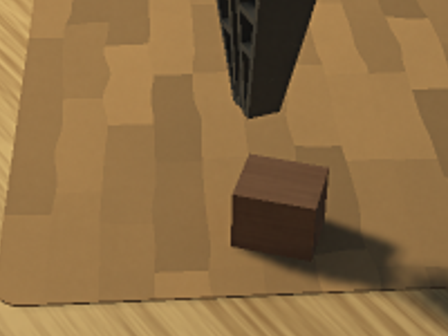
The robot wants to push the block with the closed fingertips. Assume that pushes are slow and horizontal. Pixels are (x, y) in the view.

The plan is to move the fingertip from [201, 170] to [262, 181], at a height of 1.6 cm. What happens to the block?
It slides, and turns clockwise by about 20° (seen from above).
